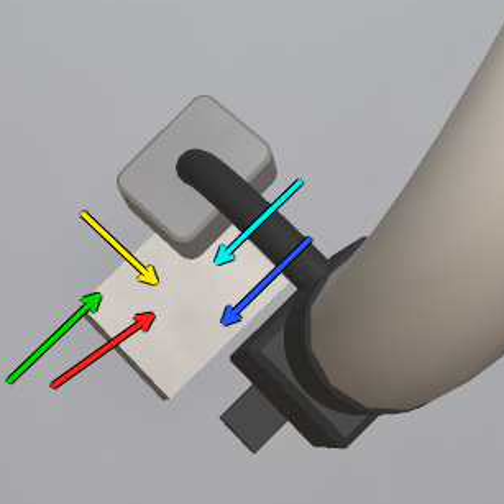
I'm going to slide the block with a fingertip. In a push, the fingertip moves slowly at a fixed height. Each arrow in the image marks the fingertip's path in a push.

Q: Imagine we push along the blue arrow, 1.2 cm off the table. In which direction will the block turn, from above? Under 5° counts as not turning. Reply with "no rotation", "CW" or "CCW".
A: CW
